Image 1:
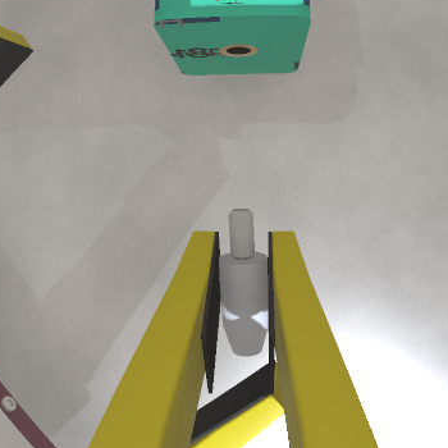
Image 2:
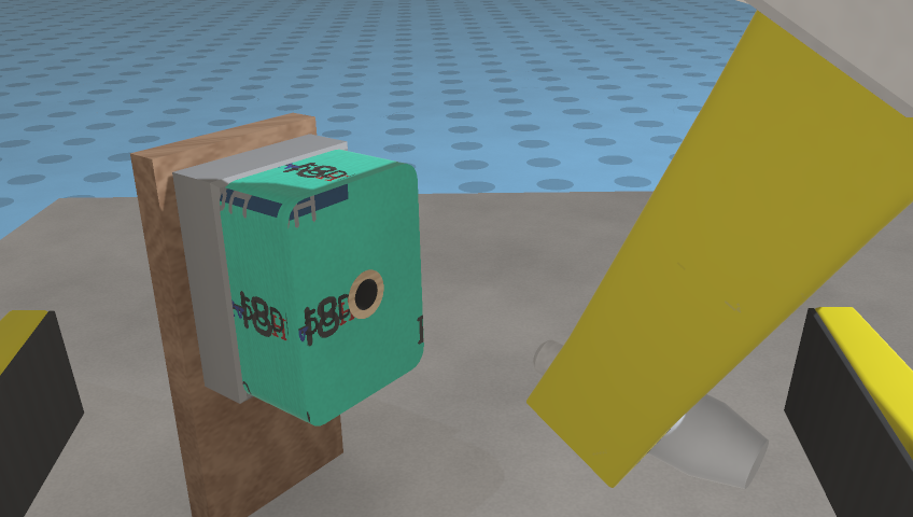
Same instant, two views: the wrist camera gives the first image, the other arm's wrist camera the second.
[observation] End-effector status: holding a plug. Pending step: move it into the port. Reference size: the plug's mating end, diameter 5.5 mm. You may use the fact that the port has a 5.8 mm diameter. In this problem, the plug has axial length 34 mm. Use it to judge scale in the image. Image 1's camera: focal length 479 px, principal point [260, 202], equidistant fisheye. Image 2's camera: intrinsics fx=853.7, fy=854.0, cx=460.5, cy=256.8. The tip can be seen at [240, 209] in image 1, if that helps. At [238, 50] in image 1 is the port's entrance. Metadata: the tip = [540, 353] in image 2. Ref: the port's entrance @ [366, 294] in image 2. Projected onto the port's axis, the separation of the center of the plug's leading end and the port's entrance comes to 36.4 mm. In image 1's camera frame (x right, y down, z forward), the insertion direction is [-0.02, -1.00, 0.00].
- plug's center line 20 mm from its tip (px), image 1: [244, 294]
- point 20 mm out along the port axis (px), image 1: [239, 136]
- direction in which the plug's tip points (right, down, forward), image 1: [-0.04, -0.99, -0.17]
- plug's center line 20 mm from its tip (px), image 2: [659, 414]
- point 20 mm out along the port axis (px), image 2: [455, 324]
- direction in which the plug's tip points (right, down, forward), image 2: [-0.79, -0.37, 0.49]
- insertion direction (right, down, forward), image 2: [-0.79, -0.22, 0.57]
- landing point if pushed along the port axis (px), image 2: [366, 294]
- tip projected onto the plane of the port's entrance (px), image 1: [238, 50]
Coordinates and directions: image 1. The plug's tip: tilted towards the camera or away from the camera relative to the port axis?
towards
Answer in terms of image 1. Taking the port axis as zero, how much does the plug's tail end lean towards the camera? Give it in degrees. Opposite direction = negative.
-10
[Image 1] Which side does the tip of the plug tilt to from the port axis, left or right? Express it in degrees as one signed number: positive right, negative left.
-1
